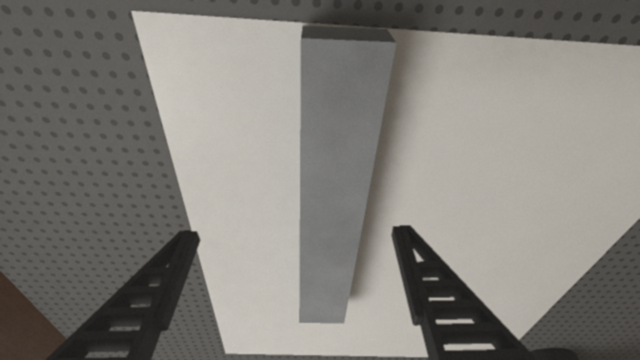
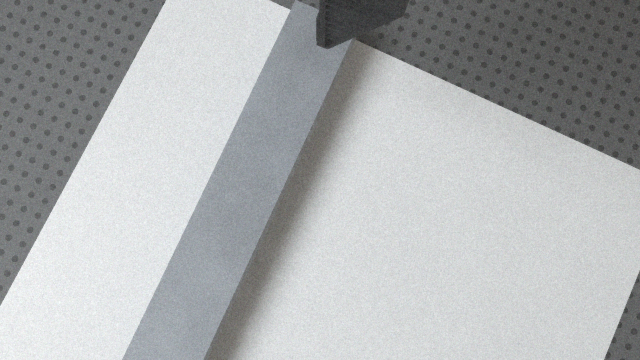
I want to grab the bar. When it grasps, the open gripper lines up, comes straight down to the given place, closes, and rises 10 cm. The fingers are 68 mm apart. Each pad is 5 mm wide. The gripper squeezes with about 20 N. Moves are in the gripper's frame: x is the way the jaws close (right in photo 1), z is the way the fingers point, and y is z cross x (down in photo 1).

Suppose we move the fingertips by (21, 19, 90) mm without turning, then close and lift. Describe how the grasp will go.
It's held firmly, and lifts cleanly.

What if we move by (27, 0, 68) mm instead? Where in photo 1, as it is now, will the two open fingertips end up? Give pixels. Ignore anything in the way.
(288, 133) and (418, 130)
